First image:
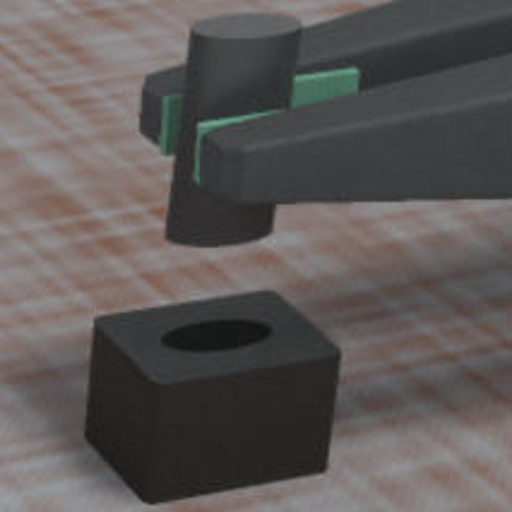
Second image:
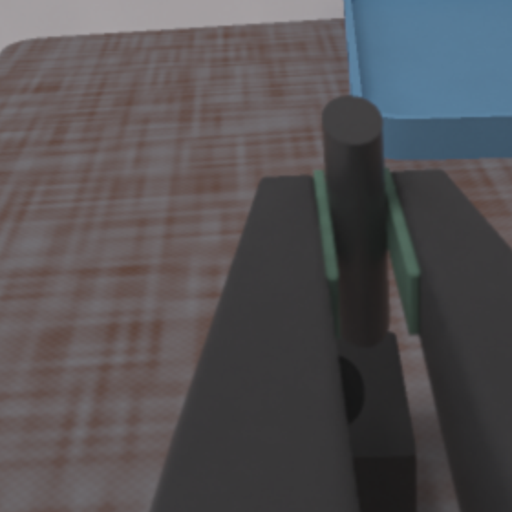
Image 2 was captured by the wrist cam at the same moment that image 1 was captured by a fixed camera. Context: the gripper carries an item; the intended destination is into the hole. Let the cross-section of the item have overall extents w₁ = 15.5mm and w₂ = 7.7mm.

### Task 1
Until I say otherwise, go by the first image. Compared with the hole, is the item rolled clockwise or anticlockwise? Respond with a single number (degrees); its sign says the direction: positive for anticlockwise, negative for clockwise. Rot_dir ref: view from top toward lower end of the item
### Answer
2
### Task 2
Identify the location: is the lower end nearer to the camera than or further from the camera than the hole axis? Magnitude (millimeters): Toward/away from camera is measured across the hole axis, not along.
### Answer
3.8 mm further
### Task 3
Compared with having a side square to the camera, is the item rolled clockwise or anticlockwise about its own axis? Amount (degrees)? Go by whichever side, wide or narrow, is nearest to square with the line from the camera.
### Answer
33° anticlockwise
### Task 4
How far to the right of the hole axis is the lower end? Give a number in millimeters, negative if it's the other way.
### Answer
-1.1
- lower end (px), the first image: [219, 232]
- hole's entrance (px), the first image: [217, 335]
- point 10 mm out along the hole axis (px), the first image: [224, 266]
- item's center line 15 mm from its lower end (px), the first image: [233, 125]
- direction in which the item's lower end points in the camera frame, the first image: [-0.09, 0.90, 0.42]
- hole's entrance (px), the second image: [336, 389]
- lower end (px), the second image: [361, 312]
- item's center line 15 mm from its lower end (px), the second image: [356, 213]
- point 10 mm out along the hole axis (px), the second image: [333, 327]
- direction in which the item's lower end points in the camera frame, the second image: [0.07, 0.95, 0.30]
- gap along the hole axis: 12.8 mm
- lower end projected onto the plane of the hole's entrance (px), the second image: [363, 393]
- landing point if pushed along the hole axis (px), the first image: [210, 321]
